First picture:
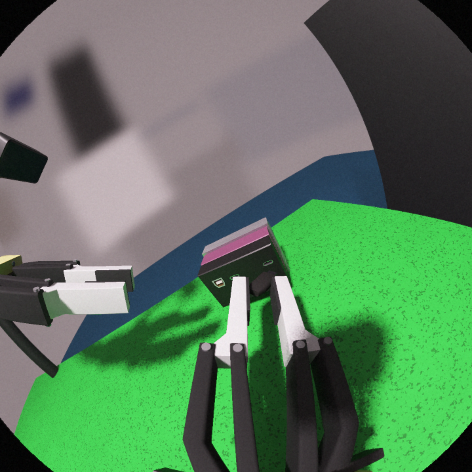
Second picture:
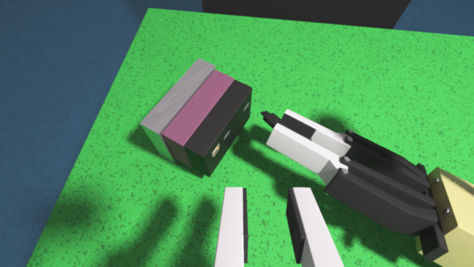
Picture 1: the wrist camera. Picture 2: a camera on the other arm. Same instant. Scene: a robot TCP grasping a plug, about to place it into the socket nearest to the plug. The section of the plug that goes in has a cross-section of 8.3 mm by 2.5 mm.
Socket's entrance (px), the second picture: [246, 106]
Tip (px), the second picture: [263, 112]
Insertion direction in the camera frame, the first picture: [0.04, -0.42, 0.90]
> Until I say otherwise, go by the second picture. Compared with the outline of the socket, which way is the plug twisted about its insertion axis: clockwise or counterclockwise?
It's twisted clockwise.
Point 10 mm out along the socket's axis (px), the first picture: [269, 269]
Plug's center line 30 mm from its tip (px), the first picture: [254, 291]
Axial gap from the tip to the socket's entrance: 17 mm
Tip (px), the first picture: [272, 272]
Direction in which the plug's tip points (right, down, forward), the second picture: [-0.50, -0.56, 0.66]
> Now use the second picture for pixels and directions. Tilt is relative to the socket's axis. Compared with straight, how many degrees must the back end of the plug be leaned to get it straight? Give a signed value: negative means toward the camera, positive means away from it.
+30°
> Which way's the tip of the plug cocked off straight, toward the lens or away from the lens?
Away
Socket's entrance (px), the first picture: [267, 263]
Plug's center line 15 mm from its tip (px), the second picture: [273, 121]
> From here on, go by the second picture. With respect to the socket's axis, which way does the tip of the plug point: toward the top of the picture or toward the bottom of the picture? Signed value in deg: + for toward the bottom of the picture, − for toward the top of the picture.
-12
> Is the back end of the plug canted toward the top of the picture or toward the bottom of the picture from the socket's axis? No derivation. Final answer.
Down
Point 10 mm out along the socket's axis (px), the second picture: [256, 111]
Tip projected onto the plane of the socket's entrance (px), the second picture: [248, 104]
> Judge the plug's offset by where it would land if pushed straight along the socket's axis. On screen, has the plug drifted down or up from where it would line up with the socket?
Up
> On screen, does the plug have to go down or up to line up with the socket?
Down
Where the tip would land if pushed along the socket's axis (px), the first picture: [270, 261]
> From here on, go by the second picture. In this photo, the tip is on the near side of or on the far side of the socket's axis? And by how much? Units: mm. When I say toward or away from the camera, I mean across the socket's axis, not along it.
Far side, 1 mm
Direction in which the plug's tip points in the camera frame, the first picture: [0.57, -0.29, 0.77]
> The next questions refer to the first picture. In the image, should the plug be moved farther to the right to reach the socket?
No
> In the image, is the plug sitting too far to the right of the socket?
Yes
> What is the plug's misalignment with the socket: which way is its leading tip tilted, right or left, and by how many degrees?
Right, 30 degrees
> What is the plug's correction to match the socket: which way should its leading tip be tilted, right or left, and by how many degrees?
Left, 30 degrees
